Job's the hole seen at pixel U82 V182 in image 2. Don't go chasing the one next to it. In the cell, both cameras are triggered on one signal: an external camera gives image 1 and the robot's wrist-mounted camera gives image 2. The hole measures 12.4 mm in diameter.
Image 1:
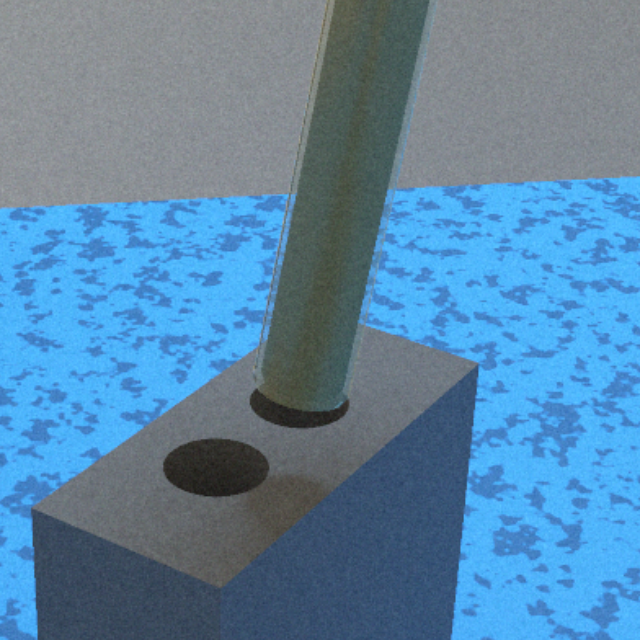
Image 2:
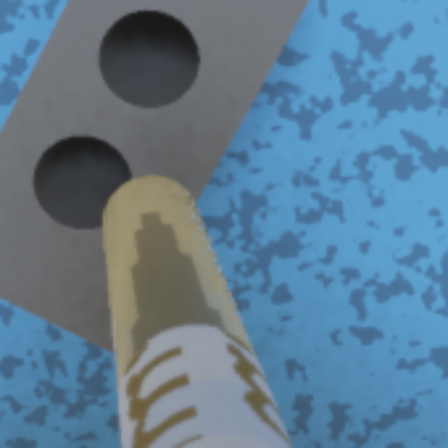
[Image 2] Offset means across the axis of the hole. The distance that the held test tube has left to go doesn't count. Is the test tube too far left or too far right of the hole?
right

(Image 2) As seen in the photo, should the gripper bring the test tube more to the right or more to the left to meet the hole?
It should bring it more to the left.

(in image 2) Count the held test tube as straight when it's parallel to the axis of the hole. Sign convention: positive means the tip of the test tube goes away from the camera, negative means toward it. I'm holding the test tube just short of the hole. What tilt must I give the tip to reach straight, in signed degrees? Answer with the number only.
-9

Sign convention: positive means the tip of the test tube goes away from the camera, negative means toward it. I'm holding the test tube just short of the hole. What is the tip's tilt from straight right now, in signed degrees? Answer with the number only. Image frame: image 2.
9

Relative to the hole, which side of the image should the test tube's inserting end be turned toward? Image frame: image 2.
Right

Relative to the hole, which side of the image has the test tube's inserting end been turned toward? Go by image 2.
Left

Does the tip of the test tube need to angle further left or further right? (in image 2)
Further right
